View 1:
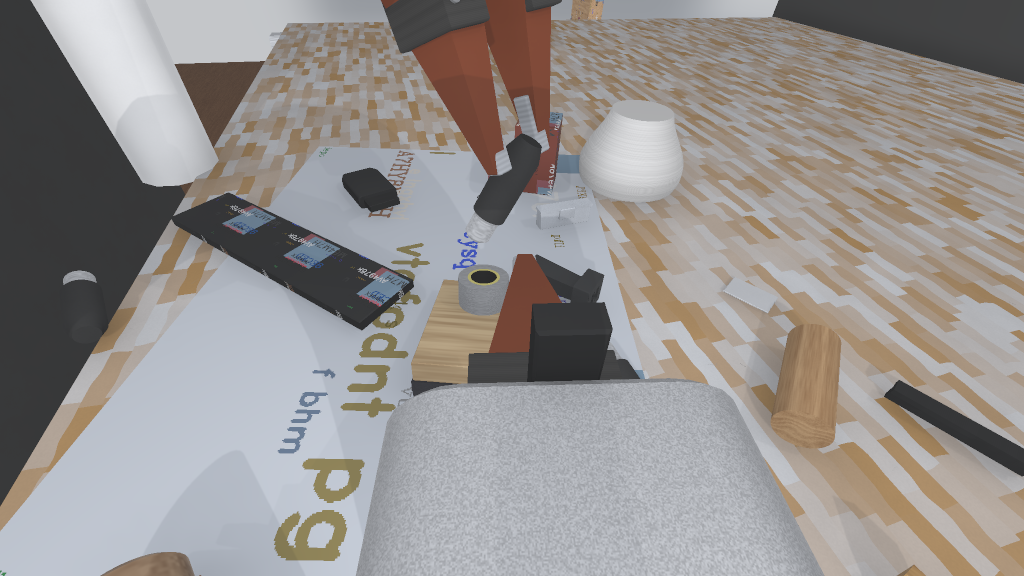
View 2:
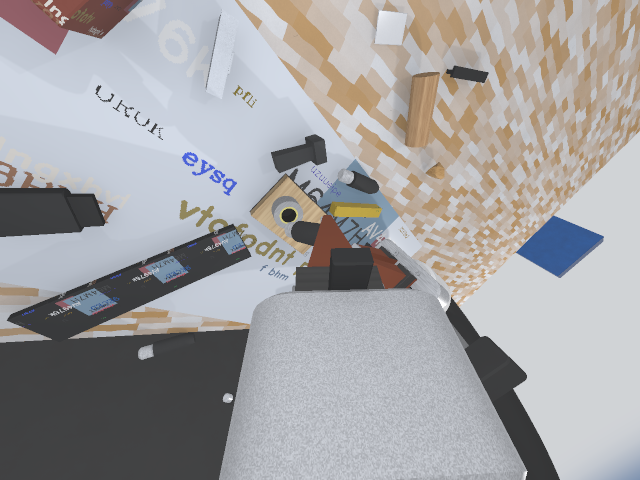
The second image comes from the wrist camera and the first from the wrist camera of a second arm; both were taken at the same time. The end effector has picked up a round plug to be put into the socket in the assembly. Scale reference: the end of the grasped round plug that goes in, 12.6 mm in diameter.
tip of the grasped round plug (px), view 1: x=475, y=237
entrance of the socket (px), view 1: x=483, y=276
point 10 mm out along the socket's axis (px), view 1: x=484, y=259
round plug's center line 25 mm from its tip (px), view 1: x=500, y=194
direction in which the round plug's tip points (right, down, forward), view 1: [-0.48, 0.69, 0.53]
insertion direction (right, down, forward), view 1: [-0.05, 0.84, 0.53]
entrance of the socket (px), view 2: x=288, y=215
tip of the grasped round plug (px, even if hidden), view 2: x=290, y=229
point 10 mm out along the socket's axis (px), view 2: x=291, y=220
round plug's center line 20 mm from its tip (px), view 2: x=304, y=232
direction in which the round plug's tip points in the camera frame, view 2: [-0.63, -0.15, 0.76]
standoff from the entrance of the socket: 22 mm
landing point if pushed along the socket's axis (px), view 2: x=285, y=218
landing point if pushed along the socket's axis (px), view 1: x=475, y=275
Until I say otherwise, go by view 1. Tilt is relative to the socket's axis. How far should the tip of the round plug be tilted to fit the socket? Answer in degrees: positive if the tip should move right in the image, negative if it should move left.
+26°
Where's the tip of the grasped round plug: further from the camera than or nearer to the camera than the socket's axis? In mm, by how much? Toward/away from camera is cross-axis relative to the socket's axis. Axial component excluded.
1 mm further
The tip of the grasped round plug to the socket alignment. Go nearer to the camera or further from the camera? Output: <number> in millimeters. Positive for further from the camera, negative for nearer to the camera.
-1
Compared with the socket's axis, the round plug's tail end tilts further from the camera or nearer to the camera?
nearer
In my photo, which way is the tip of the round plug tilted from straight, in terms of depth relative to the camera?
Away from the camera
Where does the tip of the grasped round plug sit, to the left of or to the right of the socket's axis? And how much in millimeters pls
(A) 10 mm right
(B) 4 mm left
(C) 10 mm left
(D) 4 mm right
B
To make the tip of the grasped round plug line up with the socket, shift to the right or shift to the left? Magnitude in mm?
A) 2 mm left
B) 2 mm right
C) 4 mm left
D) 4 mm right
D
